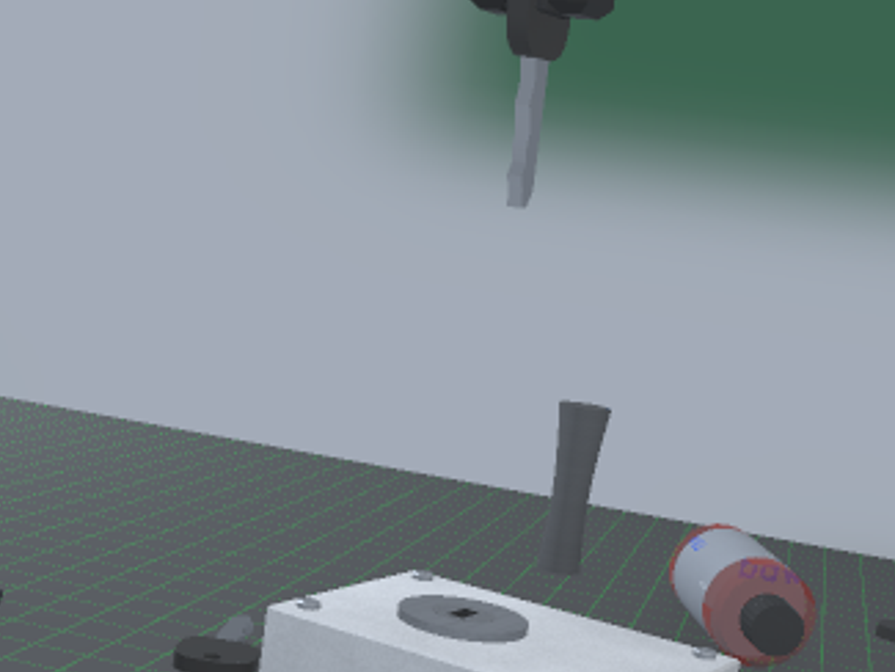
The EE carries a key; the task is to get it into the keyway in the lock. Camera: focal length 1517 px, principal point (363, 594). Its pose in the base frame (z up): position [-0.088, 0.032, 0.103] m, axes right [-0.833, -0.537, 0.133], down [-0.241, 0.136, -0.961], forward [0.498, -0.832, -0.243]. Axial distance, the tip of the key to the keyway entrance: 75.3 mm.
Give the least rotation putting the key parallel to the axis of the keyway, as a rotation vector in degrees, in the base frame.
[3, -1, 0]

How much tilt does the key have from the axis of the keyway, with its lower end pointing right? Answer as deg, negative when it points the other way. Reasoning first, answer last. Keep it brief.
Lower end at (516, 207)
30 mm back along its center line: (538, 26)
If it were straight, that would be at (543, 28)
The difference has a component of 5.8 px left
At about 5.86 px/mm, that's 5.8 / 5.86 = 1.0 mm
Its tail end leans asin(1.0 / 30) = 2° that way, so its lower end points right
Answer: 2

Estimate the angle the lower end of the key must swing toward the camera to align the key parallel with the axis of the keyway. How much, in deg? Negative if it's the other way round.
2

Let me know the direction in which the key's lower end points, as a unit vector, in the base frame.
[-0.01, -0.05, -1.00]
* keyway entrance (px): (463, 613)
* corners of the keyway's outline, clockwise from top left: (446, 613), (464, 608), (480, 612), (462, 618)
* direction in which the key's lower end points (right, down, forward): [-0.10, 0.96, 0.28]
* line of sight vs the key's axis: 89°
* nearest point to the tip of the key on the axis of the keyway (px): (526, 209)
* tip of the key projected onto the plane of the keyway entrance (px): (453, 616)
